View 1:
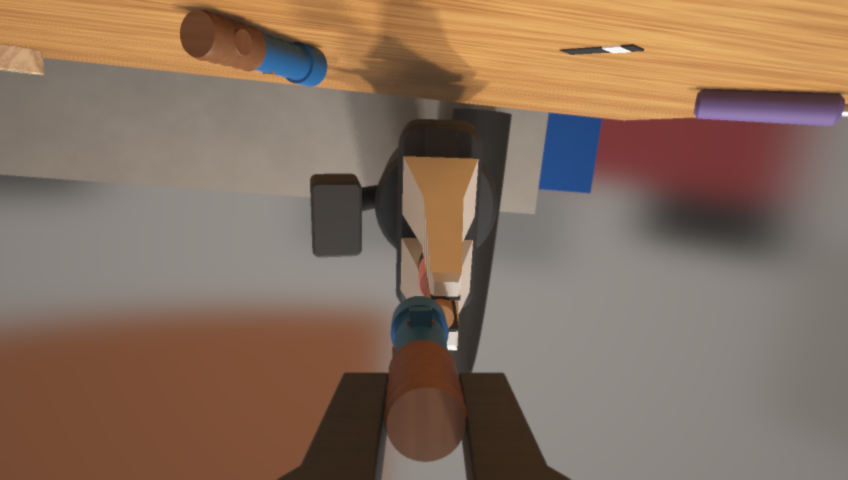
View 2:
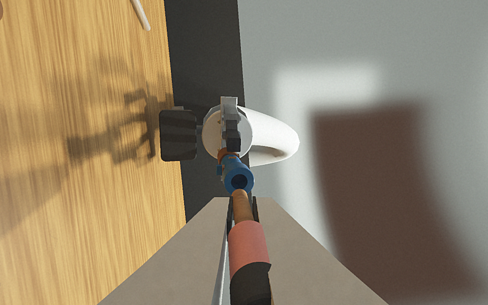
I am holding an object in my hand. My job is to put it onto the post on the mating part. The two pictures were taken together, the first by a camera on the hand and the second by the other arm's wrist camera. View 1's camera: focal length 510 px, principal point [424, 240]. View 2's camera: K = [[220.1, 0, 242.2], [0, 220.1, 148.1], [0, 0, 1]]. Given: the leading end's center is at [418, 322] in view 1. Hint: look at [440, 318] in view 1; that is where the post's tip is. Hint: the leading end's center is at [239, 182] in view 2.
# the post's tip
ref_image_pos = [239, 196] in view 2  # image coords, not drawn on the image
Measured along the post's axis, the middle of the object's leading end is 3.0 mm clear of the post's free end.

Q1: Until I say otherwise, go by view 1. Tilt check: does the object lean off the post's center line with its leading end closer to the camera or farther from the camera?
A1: Farther
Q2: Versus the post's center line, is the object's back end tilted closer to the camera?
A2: Yes
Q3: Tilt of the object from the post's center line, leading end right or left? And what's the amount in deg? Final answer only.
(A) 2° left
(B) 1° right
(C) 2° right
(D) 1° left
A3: A
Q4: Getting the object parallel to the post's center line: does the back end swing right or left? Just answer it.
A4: Left
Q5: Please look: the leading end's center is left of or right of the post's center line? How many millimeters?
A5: Left, 7 mm
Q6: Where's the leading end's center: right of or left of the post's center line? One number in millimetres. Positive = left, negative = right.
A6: 7
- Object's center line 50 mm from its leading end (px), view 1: [424, 396]
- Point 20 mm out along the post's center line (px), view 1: [443, 345]
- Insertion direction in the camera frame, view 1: [0.00, -0.21, 0.98]
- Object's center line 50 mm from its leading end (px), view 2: [228, 159]
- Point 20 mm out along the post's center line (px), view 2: [236, 181]
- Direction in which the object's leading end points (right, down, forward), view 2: [0.18, 0.19, -0.97]
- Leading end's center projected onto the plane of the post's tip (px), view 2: [239, 184]
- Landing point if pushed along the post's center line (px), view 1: [419, 318]
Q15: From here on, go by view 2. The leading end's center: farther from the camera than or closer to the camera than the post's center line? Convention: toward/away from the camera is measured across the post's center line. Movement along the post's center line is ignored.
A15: Closer
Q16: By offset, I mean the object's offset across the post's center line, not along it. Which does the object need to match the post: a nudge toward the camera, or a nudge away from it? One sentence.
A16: It needs a nudge away from the camera.
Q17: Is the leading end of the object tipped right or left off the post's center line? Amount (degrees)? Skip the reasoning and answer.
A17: Right, 5°
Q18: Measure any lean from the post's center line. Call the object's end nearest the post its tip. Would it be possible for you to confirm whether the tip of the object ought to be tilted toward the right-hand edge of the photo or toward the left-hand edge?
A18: It ought to be tilted toward the left-hand edge.
